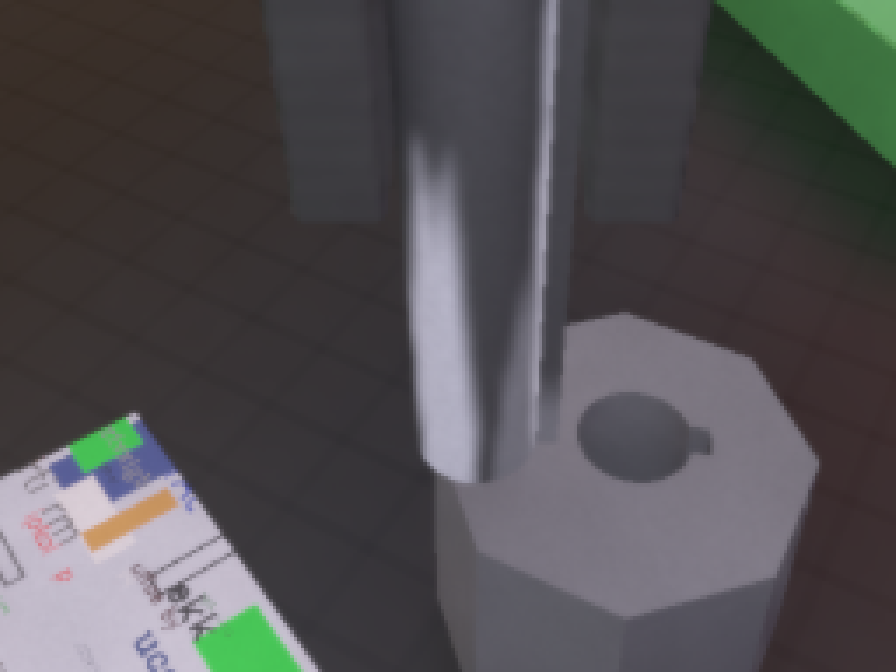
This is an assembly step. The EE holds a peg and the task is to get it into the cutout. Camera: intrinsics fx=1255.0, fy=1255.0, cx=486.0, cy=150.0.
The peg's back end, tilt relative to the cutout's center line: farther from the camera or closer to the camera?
closer
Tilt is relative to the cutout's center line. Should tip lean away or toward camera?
toward
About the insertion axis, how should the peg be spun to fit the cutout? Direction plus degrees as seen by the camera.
CW 5°
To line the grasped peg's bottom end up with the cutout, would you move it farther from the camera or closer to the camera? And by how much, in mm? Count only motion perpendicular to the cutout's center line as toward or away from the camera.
9.4 mm farther
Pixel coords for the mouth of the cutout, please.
[635, 435]
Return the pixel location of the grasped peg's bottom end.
[476, 432]
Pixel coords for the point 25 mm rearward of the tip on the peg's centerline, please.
[475, 276]
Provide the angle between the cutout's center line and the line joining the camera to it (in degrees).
41
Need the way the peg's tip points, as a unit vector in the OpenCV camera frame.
[0.00, 0.72, 0.69]
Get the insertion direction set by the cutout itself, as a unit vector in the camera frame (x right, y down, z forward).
[-0.02, 0.80, 0.60]
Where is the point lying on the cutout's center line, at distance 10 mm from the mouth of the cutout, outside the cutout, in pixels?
[643, 374]
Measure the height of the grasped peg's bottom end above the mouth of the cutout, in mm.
9.0
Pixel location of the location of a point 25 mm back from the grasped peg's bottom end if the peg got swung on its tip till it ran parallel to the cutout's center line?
[480, 252]
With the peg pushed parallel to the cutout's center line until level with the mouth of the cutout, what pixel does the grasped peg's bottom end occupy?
[475, 487]
